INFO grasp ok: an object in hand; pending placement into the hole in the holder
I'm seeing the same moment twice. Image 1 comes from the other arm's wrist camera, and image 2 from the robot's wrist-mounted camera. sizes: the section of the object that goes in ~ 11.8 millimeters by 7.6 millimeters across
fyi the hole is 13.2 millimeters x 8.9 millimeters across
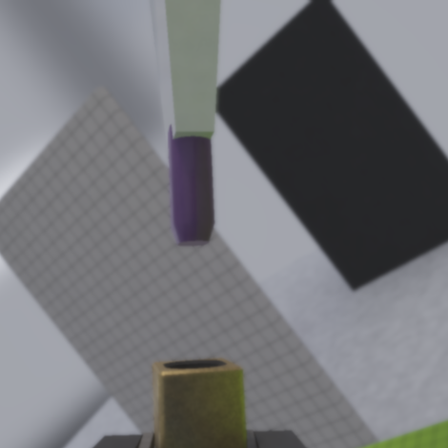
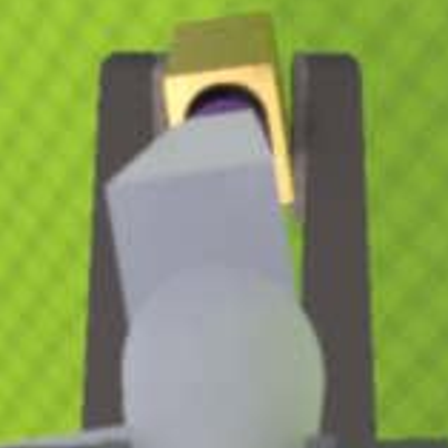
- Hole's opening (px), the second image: (228, 141)
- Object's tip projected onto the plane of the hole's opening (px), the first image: (198, 360)
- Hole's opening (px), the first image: (194, 364)
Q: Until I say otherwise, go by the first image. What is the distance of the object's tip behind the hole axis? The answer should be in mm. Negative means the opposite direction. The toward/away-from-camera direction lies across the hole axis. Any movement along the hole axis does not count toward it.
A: 5.2
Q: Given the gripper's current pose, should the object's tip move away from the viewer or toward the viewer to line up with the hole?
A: Toward
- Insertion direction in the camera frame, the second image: [-0.01, -0.12, 0.99]
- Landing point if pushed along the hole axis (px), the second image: (233, 96)
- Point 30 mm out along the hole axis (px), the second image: (224, 227)
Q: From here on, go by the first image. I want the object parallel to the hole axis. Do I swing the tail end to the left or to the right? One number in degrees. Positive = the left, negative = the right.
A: 0
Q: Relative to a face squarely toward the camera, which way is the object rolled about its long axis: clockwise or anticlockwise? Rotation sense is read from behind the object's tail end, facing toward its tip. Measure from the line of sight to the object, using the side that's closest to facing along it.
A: Anticlockwise
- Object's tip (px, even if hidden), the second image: (231, 147)
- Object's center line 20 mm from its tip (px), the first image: (189, 136)
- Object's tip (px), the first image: (193, 243)
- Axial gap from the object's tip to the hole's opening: 20.6 mm
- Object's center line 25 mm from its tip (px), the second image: (228, 228)
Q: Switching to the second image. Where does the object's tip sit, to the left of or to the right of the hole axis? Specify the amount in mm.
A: 0.3 mm right
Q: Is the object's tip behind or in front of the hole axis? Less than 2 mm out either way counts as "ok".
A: In front
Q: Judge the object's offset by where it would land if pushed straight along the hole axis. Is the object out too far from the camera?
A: No
